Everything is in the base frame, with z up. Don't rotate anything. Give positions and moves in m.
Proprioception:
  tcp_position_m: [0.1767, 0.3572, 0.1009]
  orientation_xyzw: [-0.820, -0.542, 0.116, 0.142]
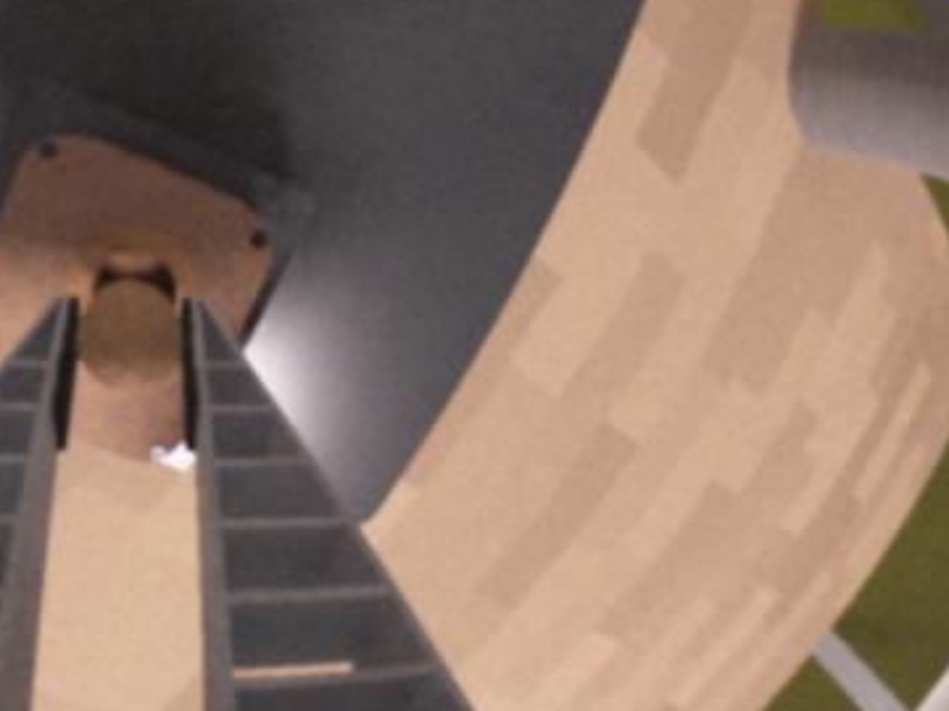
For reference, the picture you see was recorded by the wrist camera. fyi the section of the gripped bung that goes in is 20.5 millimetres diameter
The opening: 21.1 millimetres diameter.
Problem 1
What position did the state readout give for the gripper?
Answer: [0.1767, 0.3572, 0.1009]
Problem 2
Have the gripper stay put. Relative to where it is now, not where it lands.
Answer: [0.0000, 0.0000, 0.0000]
